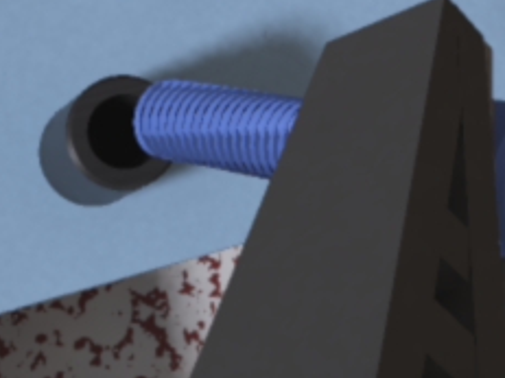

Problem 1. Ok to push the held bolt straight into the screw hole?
Not yet. Swing the held bolt's back end 26° to the left and 12° toward the top of the picture, pivoting on its tip. Shift the held bolt 0.001 m to the right and 0.002 m toward the top of the picture. Then push it straight in.
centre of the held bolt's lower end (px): (165, 117)
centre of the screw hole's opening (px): (124, 131)
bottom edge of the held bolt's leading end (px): (157, 157)
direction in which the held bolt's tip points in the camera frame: [-0.73, -0.02, 0.68]
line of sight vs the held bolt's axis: 39°

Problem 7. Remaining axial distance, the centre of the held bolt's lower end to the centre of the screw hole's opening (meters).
Unclear when looking along the axis: roughly 0.011 to 0.027 m. A side view would settle it.
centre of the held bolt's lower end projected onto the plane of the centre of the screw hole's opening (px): (113, 150)
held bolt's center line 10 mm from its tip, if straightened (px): (198, 96)
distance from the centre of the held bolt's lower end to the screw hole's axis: 0.002 m
